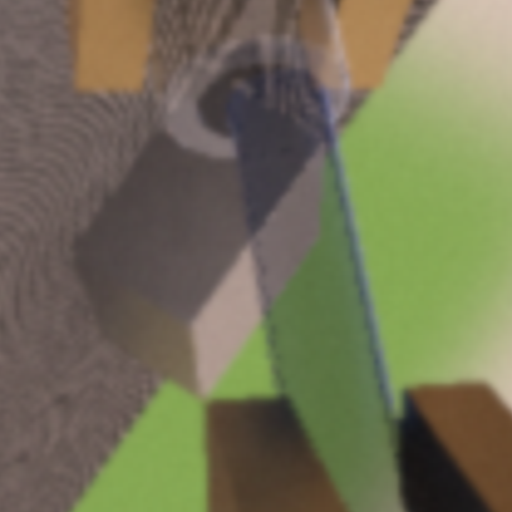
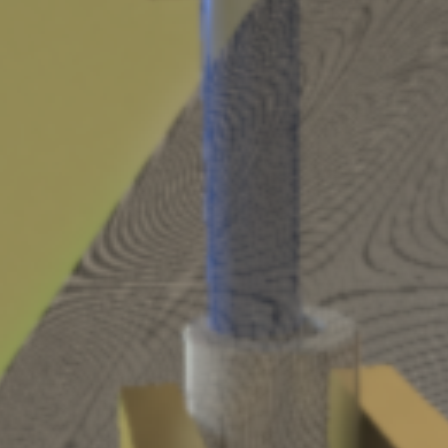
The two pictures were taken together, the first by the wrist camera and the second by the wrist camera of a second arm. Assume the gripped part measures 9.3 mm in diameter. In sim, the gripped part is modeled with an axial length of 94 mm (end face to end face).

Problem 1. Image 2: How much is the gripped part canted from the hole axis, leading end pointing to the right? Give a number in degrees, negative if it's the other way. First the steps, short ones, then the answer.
Leading end at (254, 324)
30 mm back along its center line: (249, 22)
If it were straight, that would be at (249, 22)
The difference has a component of 0.0 px to the right
At about 10.63 px/mm, that's 0.0 / 10.63 = 0.0 mm
Its rear end leans asin(0.0 / 30) = 0° that way
Answer: 0
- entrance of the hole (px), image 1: (254, 102)
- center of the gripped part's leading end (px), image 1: (277, 102)
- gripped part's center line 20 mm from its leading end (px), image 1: (312, 284)
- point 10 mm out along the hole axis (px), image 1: (270, 189)
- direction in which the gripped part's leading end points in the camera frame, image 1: [-0.10, -0.84, 0.53]
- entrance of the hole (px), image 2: (271, 325)
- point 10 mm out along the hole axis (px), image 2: (269, 230)
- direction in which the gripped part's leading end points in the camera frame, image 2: [0.06, 0.96, 0.26]
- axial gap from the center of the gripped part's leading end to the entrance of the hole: 0.5 mm
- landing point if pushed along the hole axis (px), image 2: (254, 329)
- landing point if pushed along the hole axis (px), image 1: (276, 97)
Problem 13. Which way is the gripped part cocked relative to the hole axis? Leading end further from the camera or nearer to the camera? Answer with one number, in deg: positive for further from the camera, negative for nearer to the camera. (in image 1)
0
